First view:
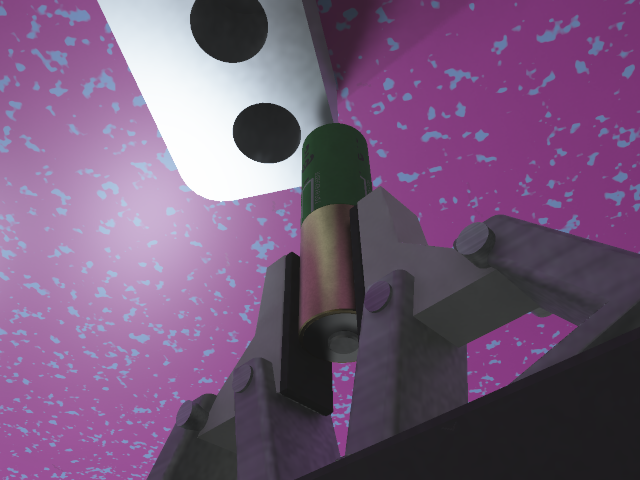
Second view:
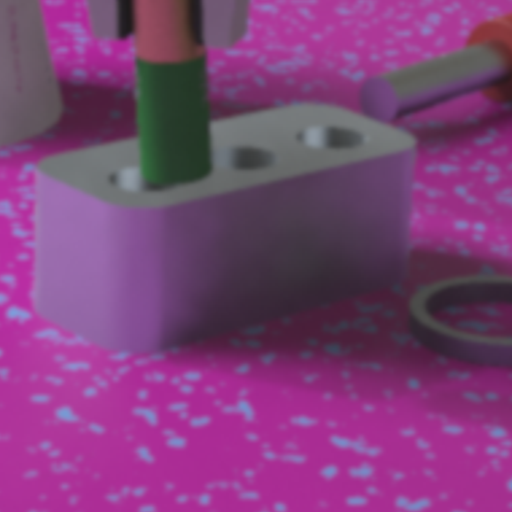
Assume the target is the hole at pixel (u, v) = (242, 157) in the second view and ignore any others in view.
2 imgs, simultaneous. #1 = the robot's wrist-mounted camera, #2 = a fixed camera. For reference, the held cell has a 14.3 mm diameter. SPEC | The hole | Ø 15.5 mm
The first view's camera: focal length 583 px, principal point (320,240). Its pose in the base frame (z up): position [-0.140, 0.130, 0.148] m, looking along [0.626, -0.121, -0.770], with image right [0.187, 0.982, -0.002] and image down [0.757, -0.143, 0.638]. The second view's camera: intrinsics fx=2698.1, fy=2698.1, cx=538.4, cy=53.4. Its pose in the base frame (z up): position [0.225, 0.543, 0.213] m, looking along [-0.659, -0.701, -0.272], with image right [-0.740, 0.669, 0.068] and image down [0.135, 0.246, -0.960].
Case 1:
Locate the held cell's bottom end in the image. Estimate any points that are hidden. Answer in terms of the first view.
(334,149)
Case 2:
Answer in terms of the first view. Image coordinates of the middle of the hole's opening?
(229,25)
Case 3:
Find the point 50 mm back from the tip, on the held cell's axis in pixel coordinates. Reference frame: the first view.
(343,339)
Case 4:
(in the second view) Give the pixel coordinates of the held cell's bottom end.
(176,173)
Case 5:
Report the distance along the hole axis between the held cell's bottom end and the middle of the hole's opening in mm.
6.3 mm
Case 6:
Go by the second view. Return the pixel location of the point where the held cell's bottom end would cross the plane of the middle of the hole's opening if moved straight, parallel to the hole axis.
(175,202)
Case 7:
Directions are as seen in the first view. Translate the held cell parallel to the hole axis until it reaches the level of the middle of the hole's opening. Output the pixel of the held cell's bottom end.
(334,135)
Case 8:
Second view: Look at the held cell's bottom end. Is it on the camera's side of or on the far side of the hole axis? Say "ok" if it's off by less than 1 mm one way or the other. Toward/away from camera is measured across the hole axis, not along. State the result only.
Camera's side
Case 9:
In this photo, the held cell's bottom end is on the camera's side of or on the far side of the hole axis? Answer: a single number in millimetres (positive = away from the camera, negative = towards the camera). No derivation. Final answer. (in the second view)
-29.9
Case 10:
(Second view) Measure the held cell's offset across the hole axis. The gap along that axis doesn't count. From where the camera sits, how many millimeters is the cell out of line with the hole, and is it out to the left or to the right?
13.3 mm, to the left
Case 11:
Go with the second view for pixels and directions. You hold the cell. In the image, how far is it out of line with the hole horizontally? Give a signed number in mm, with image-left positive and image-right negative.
+13.3 mm
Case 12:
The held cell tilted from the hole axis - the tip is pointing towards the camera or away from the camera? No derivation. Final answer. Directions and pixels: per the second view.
Away
